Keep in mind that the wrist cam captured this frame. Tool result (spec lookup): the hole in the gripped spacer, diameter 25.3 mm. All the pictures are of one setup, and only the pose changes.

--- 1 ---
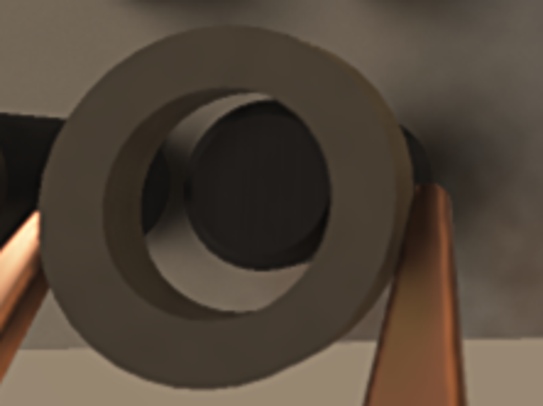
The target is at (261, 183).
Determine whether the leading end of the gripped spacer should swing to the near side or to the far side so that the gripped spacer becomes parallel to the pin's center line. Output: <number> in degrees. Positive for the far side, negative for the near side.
0
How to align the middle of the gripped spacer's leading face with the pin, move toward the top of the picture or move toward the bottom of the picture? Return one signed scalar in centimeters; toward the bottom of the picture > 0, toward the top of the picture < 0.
-0.2
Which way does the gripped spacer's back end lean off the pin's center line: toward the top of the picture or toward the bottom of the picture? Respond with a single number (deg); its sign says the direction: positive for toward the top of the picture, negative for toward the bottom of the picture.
0
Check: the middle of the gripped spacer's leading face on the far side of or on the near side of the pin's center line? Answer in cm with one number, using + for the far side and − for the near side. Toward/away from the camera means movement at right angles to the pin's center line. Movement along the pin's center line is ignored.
0.1
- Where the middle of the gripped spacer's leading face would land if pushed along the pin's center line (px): (252, 200)

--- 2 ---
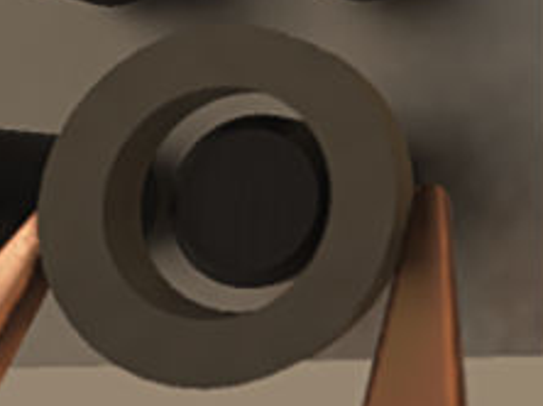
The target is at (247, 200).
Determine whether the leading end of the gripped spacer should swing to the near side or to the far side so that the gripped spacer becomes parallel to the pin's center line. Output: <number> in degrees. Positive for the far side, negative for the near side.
0
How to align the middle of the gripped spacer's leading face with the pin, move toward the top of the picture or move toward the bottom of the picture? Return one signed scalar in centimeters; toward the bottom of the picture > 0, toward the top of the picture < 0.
0.0
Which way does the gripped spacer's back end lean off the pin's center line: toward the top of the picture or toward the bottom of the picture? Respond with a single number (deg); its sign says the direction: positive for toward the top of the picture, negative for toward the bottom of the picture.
0
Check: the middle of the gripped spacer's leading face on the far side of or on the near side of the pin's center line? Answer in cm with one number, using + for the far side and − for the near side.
0.0
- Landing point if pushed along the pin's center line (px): (247, 200)

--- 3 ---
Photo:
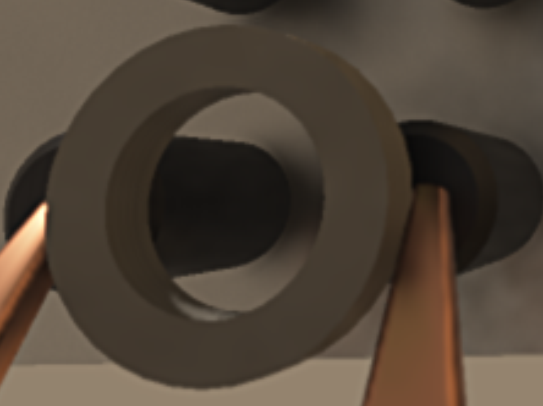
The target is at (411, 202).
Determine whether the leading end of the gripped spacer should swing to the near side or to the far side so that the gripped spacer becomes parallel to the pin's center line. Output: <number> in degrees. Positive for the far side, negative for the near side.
4
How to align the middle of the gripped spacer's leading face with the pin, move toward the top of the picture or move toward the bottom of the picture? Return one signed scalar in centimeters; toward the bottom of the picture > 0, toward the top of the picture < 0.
0.1
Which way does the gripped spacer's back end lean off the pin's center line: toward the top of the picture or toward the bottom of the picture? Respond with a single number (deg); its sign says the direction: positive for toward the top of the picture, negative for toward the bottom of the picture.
0
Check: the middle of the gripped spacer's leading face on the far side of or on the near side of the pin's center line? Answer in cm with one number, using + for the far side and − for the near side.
1.8
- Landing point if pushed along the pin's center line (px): (271, 199)

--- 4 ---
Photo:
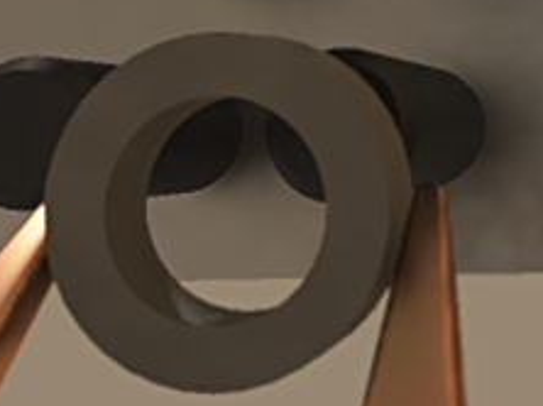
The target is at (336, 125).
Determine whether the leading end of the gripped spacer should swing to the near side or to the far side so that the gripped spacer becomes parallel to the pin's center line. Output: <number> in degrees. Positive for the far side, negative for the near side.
2
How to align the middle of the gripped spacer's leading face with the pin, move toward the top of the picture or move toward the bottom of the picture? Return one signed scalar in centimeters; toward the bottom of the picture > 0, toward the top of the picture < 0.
-0.9
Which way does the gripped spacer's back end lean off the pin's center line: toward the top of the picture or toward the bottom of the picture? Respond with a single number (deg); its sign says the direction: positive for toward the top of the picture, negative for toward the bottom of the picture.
-3
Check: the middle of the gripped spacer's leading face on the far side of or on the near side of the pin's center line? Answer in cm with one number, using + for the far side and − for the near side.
0.7
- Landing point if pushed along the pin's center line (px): (288, 195)

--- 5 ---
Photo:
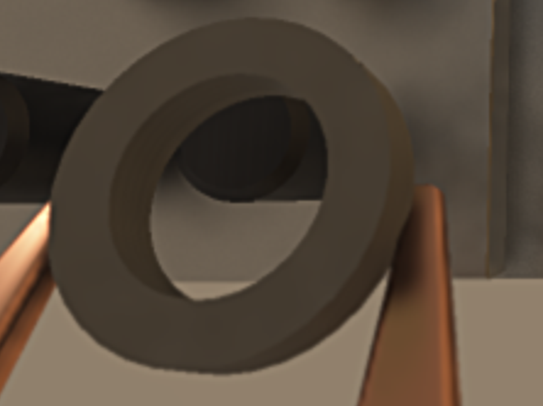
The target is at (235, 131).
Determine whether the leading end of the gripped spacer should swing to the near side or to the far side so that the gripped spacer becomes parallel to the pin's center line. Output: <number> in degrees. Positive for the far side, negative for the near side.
7
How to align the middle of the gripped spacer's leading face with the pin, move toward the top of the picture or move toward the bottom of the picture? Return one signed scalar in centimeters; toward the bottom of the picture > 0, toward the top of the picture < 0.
-0.8
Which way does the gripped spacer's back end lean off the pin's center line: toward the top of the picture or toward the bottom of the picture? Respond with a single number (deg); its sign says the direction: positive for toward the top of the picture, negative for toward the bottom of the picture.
13
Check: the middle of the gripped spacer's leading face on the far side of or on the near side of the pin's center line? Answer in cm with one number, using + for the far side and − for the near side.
-1.6
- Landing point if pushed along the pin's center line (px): (334, 196)

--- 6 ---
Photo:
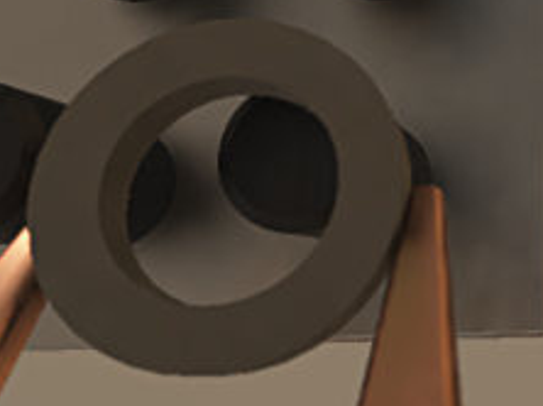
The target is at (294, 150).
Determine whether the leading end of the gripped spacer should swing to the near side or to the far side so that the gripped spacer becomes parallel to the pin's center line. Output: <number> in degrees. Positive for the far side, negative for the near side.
-2
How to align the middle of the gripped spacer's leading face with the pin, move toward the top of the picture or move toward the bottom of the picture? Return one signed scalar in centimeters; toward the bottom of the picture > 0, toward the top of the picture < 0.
-0.7
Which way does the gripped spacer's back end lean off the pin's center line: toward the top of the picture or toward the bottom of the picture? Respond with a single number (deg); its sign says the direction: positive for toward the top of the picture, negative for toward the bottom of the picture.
6
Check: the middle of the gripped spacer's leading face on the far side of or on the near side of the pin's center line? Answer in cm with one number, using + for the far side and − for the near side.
0.1
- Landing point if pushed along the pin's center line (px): (265, 203)

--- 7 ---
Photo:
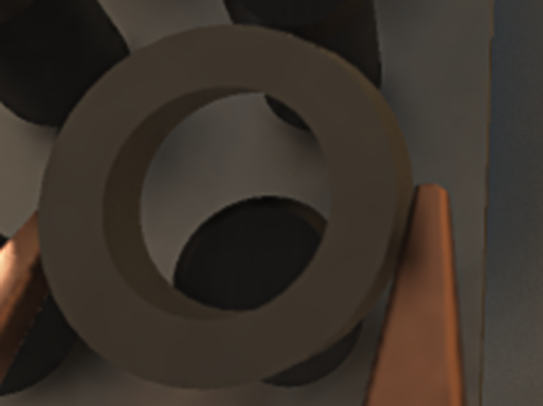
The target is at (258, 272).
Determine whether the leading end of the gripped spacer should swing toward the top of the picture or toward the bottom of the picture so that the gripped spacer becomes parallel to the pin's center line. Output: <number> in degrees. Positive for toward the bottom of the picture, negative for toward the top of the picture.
15
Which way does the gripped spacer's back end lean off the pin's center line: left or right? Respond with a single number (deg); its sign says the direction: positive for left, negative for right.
12
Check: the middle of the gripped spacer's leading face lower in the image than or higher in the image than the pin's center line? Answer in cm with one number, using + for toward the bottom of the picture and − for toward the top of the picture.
-0.6
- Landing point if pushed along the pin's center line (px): (262, 222)
